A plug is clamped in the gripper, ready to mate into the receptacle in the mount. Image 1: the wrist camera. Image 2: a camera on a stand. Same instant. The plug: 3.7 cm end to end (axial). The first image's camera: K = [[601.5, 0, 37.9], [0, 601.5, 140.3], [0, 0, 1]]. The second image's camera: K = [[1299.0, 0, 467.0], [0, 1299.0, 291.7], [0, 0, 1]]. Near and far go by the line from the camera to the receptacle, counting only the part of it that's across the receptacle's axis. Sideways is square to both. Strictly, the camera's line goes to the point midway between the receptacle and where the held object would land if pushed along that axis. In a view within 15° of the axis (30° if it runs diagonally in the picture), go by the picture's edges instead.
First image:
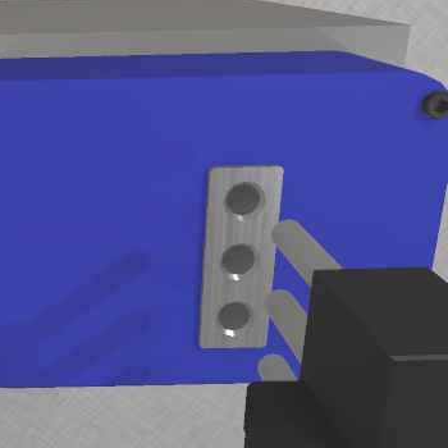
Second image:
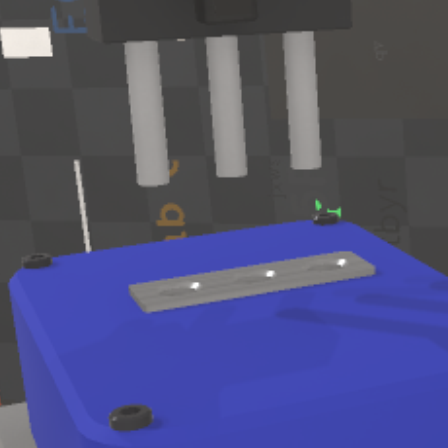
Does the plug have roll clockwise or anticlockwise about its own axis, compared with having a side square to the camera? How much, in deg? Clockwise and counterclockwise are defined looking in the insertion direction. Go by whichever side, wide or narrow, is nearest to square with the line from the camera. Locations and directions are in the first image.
35° clockwise
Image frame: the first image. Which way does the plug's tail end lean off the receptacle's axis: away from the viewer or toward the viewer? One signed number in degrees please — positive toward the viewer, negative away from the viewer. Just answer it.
-1
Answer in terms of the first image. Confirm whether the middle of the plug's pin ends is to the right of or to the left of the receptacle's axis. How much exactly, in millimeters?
1 mm right
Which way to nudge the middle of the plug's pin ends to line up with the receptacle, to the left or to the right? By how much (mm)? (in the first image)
1 mm left
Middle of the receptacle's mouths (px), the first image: x=239, y=261
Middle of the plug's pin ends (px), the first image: x=278, y=302
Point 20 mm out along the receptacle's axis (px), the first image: x=282, y=324
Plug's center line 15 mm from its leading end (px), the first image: x=323, y=365
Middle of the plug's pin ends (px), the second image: x=232, y=174
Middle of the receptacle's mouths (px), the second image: x=253, y=276
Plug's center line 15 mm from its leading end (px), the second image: x=224, y=76
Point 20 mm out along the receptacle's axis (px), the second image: x=240, y=151
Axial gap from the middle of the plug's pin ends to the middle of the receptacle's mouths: 16 mm
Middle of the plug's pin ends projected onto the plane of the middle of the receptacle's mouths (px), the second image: x=242, y=276
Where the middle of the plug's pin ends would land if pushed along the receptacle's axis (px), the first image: x=244, y=254
